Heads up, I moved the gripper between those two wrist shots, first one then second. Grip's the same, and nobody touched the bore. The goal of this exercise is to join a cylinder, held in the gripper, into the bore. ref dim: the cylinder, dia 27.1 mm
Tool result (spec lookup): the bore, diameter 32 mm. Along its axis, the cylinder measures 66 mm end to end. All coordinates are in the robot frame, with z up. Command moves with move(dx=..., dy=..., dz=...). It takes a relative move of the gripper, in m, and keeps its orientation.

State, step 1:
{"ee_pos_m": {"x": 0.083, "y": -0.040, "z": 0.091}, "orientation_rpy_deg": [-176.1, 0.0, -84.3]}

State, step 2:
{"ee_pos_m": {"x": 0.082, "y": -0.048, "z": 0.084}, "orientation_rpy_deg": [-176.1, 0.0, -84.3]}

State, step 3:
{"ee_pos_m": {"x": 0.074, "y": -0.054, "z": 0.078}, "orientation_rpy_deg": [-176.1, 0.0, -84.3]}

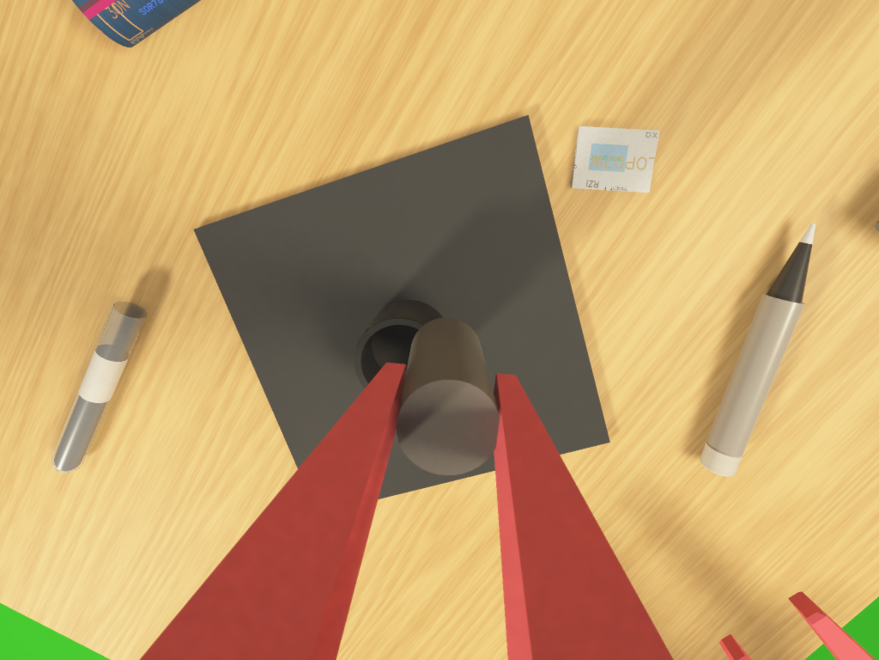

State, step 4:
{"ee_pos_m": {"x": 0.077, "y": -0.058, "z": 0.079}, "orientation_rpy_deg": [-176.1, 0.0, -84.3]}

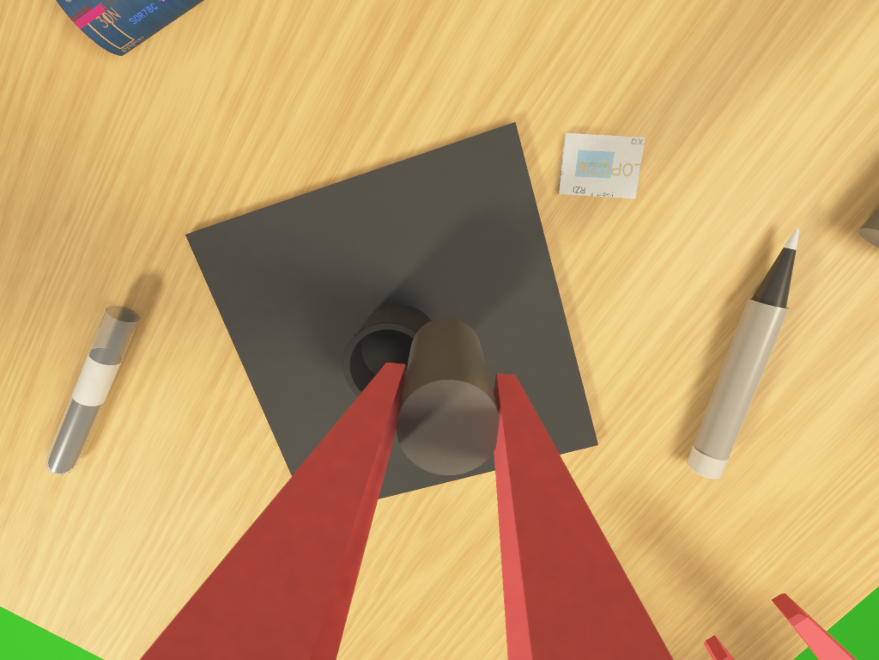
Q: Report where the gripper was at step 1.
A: {"x": 0.083, "y": -0.040, "z": 0.091}

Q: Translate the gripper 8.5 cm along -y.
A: move(dx=0.000, dy=-0.085, dz=0.000)
